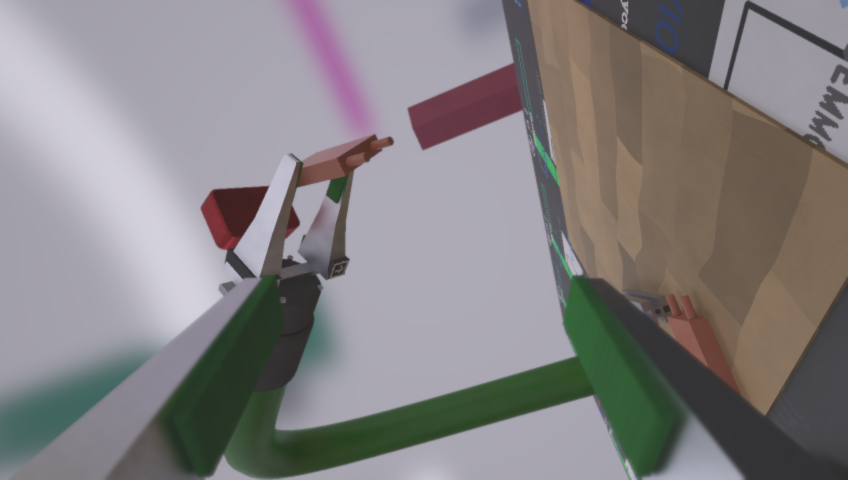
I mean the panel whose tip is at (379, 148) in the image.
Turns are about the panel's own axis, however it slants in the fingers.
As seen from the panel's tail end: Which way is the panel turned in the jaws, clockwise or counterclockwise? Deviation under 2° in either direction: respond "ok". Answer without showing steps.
Clockwise
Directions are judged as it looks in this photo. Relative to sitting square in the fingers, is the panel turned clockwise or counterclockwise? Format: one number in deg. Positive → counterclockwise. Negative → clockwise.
+23
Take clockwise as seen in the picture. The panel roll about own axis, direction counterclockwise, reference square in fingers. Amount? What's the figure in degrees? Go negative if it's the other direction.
+23
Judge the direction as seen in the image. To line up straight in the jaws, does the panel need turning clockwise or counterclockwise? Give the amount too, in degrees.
Clockwise, 23°
